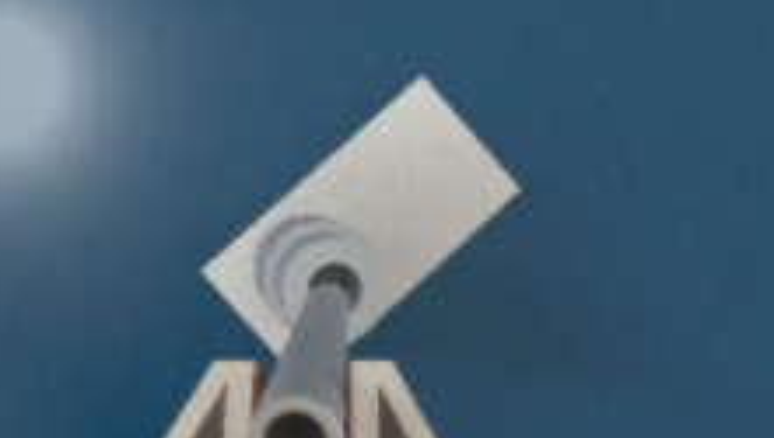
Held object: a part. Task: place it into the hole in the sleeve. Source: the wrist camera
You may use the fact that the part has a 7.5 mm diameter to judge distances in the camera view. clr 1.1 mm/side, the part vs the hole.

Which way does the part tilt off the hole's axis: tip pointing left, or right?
Right
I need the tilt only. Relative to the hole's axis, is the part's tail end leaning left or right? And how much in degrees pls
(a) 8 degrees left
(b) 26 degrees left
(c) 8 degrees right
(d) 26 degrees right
a
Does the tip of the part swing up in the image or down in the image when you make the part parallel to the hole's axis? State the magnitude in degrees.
Up, 1 degree
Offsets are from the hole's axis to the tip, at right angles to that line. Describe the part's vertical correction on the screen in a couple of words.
Move it up
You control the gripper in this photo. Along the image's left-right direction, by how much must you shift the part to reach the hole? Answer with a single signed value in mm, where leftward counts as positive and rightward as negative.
-3 mm
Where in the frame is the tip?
(326, 305)
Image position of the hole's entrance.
(335, 290)
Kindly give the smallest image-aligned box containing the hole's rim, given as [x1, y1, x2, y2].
[307, 263, 362, 317]
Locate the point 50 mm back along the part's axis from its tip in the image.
(319, 339)
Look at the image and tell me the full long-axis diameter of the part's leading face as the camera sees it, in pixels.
45 px
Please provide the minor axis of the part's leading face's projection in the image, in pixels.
44 px
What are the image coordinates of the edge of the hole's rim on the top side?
(335, 263)
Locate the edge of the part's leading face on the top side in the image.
(326, 282)
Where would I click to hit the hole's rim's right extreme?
(362, 290)
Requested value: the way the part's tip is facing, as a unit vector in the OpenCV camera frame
[-0.01, 0.14, 0.99]
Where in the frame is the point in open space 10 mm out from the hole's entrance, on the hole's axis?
(342, 296)
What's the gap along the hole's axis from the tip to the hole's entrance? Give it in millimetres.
Can't tell exactly when looking along the axis: probably 0 to 24 mm. A look from the side would help.
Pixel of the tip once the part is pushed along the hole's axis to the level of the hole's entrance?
(318, 297)
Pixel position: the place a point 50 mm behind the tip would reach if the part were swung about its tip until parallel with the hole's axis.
(373, 347)
